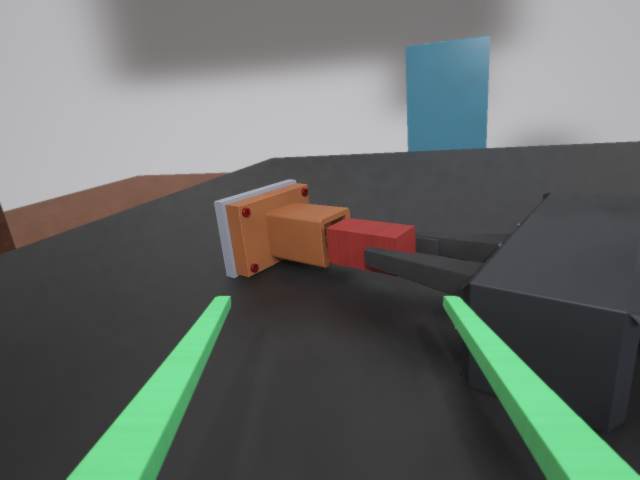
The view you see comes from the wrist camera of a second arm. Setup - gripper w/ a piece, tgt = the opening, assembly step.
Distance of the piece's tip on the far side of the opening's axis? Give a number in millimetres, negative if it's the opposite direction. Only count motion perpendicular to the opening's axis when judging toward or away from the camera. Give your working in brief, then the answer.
Leading end at (338, 239), opening at (337, 237)
Gap along the axis ≈ 4.6 mm
Pushed straight in, it lands at (332, 239)
Its miss has a component of 4.0 px toward the camera
Scale that way ≈ 0.82 px/mm
Offset = 4.0 / 0.82 = 4.9 mm
So: -4.9
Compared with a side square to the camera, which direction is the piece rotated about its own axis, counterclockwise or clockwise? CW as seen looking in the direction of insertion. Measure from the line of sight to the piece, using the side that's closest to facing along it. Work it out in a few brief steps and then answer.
Across its leading end, its midline runs from (336, 222) to (339, 256)
Square to the camera, that would run from (341, 222) to (335, 257)
So it's rolled about 24° counterclockwise
So: Counterclockwise
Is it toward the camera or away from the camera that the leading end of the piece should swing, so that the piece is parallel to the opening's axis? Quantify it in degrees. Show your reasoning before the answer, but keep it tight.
If it were straight, the piece would be seen about 55° from end-on
It's seen about 55° from end-on
Its back end leans 55 - 55 = 0°
So: 0°
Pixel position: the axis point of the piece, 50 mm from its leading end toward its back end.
(403, 250)
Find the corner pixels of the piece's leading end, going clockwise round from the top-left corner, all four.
(325, 228), (346, 217), (349, 250), (329, 262)
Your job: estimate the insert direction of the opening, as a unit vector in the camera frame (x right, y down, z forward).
[-0.78, -0.13, 0.61]
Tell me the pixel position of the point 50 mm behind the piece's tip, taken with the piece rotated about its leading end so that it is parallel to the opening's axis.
(403, 250)
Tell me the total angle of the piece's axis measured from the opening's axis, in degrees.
0°
